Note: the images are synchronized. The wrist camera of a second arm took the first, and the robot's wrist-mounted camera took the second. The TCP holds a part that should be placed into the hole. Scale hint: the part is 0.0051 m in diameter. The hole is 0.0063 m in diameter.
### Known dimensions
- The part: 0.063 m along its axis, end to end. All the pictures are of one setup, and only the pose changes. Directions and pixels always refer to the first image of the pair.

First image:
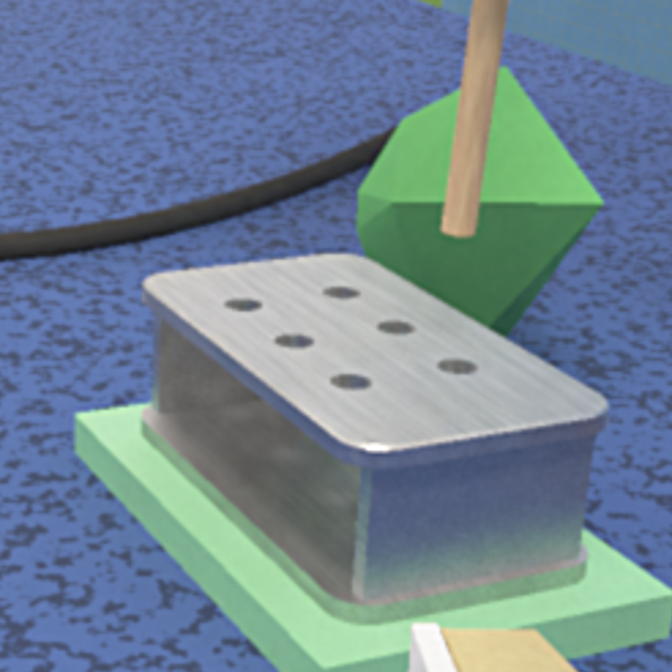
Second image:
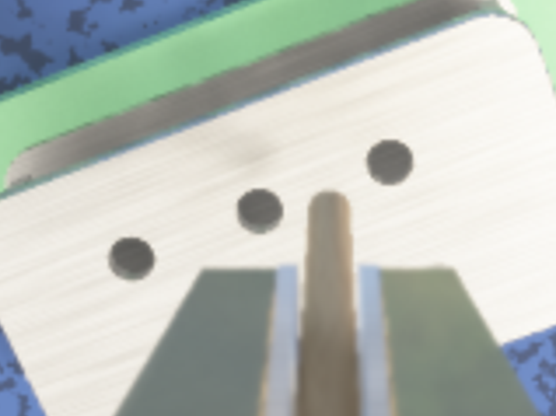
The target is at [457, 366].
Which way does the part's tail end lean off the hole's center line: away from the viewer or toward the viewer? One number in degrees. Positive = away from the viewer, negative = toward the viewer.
1

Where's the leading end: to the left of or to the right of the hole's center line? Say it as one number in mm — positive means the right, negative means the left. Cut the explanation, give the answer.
-2

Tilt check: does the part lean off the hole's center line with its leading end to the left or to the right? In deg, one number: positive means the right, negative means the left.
-2

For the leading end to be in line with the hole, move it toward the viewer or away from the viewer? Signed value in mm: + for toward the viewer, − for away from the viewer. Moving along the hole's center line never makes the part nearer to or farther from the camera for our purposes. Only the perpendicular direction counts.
8

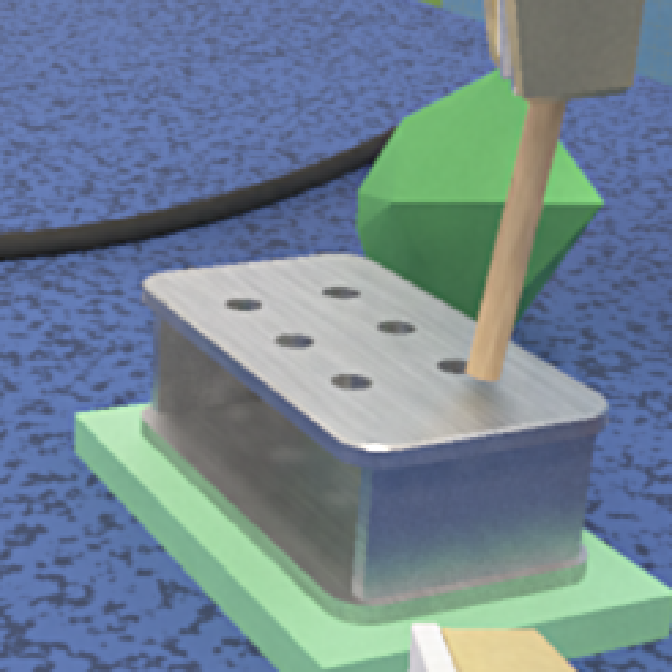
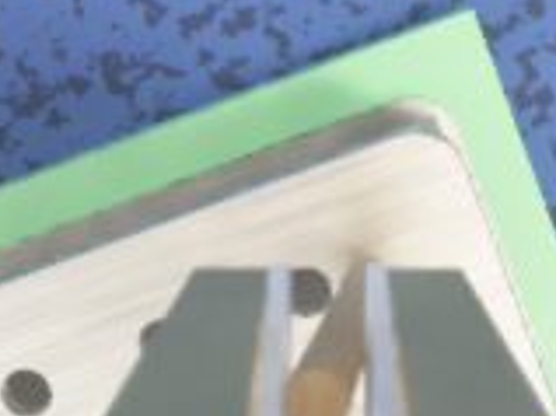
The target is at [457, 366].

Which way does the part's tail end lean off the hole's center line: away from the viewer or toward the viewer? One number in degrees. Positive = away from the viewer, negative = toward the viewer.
4

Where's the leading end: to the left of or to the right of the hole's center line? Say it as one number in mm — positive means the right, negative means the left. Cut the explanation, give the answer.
4

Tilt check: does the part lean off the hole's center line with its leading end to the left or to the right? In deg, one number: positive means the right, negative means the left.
-7

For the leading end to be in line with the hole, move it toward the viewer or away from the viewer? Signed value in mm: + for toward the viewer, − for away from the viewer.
-7
